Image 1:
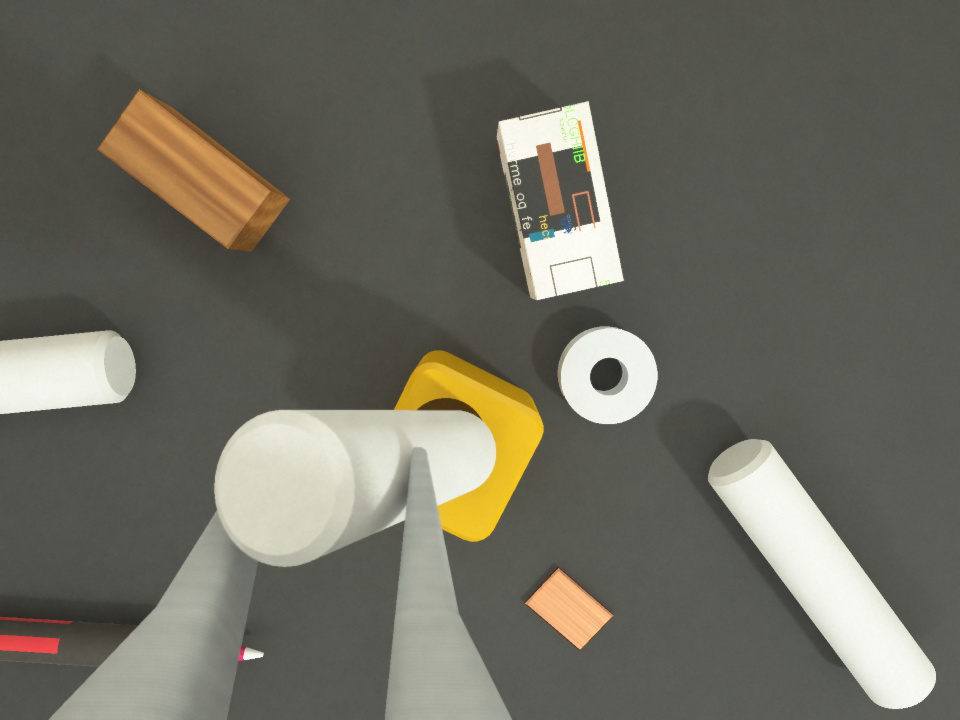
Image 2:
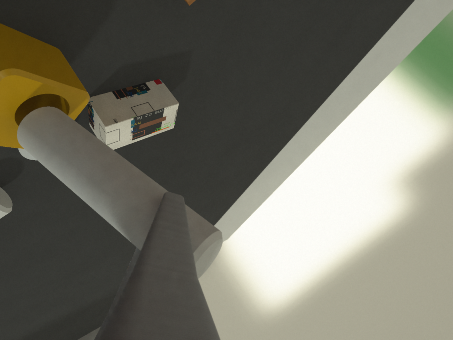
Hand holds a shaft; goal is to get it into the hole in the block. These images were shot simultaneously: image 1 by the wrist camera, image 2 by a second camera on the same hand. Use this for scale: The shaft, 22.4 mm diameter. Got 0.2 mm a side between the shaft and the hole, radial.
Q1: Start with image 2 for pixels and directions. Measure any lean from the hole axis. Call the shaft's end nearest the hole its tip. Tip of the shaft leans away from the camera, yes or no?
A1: Yes
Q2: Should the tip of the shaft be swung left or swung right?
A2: It should be swung right.
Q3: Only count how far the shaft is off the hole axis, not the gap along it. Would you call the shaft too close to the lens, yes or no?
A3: No
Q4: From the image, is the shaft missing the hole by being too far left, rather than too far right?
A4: Yes
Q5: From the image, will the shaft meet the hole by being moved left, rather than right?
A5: No
